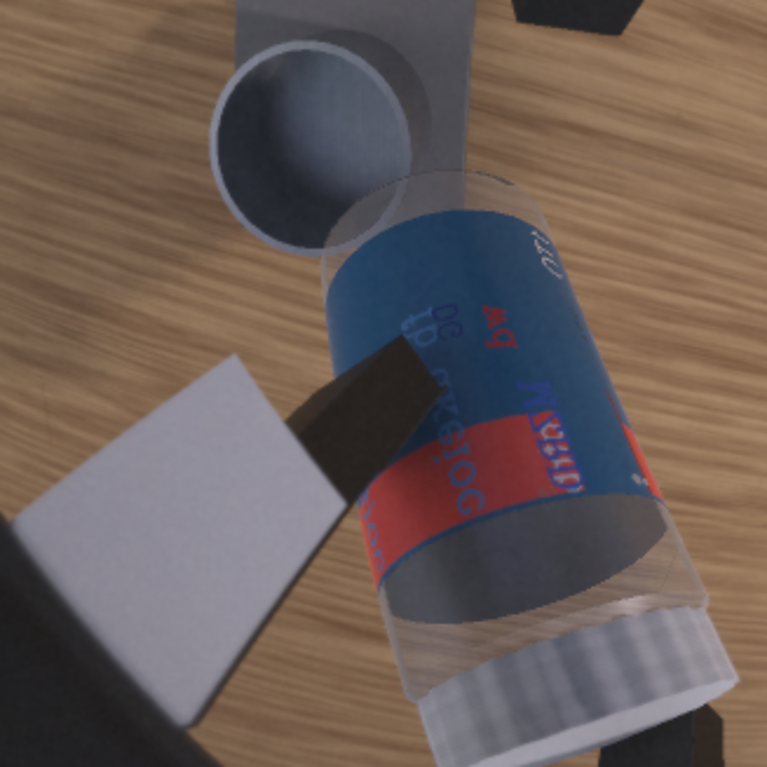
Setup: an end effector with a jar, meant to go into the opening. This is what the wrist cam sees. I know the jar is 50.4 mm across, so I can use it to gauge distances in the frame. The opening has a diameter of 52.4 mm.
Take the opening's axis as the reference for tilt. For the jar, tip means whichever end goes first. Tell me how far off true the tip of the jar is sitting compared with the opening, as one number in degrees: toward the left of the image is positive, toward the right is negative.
14°
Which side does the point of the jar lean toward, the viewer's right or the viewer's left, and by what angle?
The viewer's left, 14°
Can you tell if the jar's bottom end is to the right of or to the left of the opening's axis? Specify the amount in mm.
37.5 mm right
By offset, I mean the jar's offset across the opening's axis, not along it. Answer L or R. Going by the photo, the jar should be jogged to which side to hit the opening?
L
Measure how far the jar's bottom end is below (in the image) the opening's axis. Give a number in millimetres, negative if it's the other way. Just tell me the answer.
+17.9
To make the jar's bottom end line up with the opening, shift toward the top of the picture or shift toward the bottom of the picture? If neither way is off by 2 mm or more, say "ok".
Up
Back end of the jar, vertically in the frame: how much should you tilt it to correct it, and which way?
27°, up
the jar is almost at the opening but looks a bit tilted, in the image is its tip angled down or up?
its tip is angled up.
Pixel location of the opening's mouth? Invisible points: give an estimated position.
[306, 152]
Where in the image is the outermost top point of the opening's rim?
[294, 50]
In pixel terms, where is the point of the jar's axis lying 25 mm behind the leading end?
[458, 345]
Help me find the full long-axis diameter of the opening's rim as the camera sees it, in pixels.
200
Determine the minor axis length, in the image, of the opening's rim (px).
183
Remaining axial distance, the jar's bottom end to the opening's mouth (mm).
33.5 mm
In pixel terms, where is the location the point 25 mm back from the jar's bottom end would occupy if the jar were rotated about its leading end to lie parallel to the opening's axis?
[416, 302]
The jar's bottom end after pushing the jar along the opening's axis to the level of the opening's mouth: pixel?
[453, 207]
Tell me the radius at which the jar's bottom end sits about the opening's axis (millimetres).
41.6
